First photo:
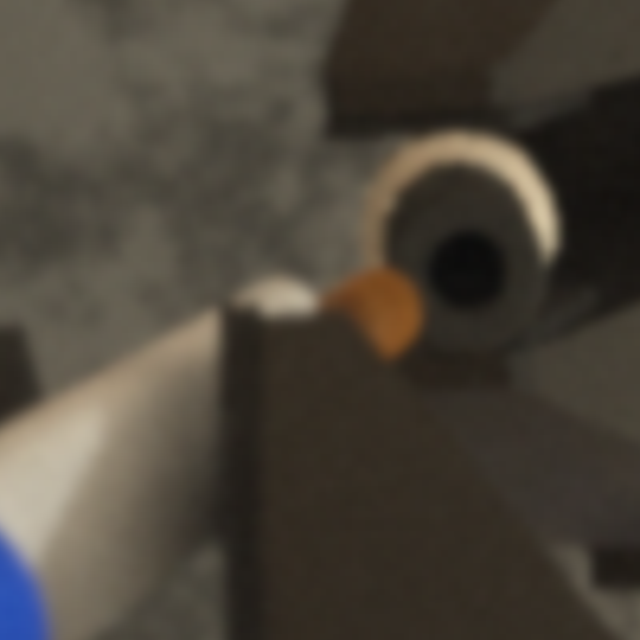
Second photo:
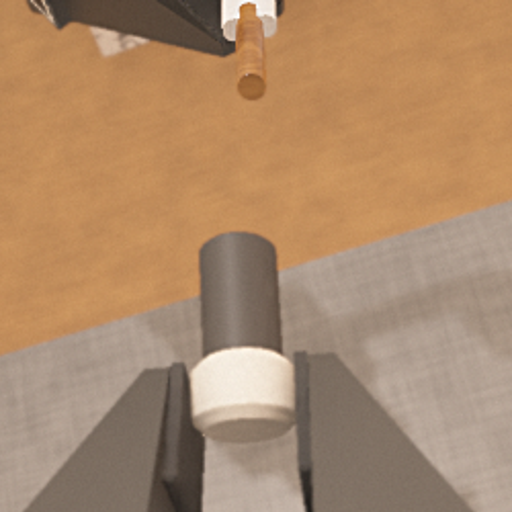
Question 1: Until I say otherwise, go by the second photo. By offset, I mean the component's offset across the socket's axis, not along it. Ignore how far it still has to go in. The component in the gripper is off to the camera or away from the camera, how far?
Away from the camera, 4.8 mm.
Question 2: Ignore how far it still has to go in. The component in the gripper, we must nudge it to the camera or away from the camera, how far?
To the camera, 4.8 mm.
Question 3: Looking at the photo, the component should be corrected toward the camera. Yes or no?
Yes
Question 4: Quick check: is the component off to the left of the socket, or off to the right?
It's off to the right.
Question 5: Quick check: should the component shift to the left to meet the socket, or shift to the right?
It should shift to the left.
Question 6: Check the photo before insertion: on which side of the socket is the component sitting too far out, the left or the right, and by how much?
The right, 3.1 mm
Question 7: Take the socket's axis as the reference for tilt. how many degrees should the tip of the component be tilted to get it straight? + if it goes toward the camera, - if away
-16°
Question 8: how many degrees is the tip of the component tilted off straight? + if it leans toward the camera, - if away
+16°
